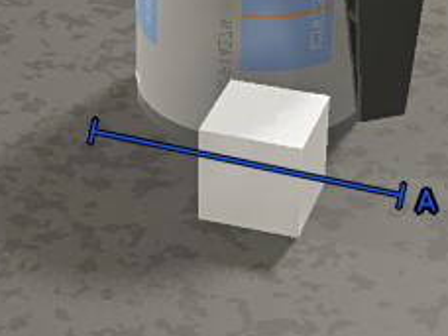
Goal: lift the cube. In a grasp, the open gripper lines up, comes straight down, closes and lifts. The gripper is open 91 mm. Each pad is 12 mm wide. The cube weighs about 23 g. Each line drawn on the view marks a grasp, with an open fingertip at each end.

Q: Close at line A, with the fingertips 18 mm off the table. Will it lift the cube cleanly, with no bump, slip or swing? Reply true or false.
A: true
